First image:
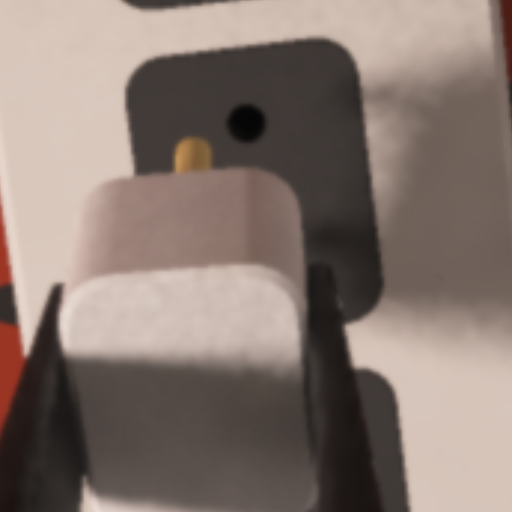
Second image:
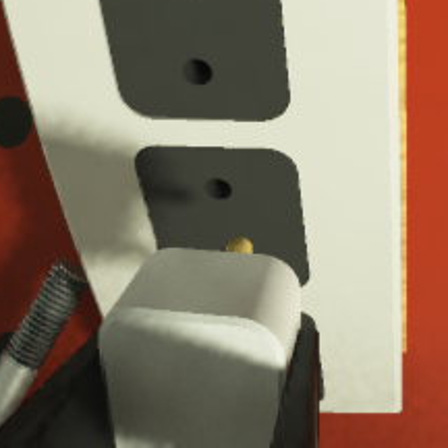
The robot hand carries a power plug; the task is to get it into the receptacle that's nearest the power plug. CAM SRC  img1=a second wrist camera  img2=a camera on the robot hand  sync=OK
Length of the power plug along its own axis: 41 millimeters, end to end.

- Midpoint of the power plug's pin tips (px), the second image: [242, 293]
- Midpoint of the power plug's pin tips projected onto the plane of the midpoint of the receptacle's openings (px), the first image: [208, 197]
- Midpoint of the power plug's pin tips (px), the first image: [201, 217]
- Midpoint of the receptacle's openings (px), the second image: [224, 224]
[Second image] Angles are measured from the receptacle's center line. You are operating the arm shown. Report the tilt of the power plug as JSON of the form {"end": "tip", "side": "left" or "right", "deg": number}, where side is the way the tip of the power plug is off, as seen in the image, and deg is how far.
{"end": "tip", "side": "right", "deg": 5}
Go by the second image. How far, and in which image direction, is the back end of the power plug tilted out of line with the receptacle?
5° to the left
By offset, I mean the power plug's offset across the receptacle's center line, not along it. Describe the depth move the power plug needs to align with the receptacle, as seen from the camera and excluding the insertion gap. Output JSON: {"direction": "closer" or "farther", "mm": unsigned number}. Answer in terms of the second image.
{"direction": "farther", "mm": 2}
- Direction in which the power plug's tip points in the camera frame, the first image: [-0.05, -0.50, 0.86]
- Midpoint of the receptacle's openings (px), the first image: [255, 191]
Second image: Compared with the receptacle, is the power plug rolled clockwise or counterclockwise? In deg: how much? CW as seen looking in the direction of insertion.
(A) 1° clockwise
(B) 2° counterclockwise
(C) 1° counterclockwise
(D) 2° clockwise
D
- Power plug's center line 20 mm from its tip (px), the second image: [221, 347]
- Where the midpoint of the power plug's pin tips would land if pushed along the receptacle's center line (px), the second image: [256, 225]
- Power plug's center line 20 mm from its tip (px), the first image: [198, 303]
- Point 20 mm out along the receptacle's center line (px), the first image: [252, 212]
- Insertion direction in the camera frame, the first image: [-0.03, -0.14, 0.99]
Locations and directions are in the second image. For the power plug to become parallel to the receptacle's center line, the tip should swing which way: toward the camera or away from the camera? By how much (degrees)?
21° toward
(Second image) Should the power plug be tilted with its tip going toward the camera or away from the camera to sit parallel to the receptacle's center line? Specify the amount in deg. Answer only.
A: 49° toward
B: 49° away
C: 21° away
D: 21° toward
D
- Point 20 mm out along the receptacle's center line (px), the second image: [206, 297]
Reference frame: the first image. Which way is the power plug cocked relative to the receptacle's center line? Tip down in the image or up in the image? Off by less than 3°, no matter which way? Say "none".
Up
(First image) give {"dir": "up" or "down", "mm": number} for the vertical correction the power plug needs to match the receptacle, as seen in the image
{"dir": "up", "mm": 1}
